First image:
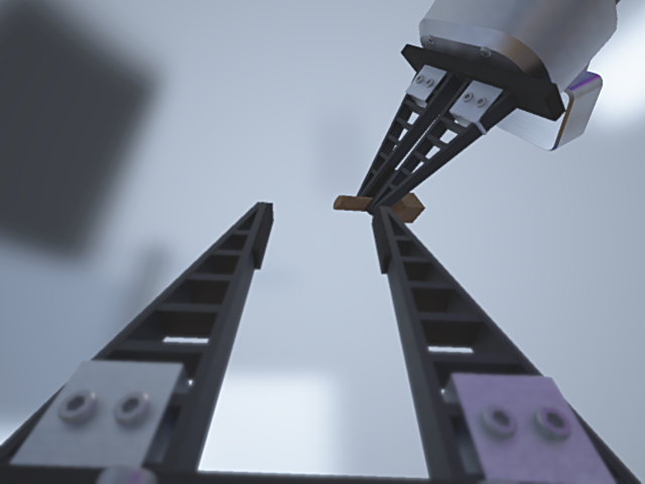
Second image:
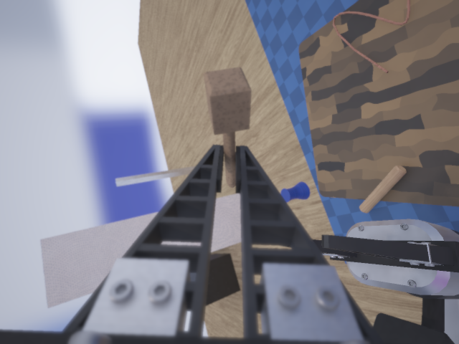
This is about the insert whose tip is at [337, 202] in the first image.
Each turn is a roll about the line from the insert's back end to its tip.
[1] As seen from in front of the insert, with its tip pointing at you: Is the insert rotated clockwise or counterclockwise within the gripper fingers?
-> clockwise

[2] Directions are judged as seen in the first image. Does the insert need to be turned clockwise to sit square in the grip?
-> no

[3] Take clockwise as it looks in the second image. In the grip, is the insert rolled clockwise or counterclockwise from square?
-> counterclockwise

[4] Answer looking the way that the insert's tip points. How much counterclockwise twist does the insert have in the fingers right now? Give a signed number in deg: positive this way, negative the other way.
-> +13.7

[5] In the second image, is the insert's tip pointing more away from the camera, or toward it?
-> away

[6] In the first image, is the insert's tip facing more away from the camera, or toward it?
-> toward
